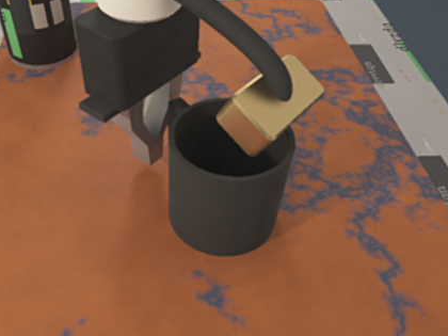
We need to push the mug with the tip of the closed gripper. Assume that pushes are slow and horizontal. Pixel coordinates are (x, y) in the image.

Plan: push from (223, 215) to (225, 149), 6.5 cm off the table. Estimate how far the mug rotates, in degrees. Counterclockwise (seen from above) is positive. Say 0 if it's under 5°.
0
